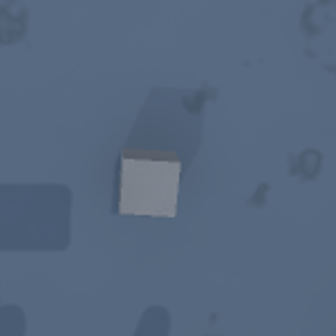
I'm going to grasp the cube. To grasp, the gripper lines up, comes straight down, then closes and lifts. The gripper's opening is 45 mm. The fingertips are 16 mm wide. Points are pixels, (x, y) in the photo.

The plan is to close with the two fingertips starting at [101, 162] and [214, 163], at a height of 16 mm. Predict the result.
It's held firmly, and lifts cleanly.
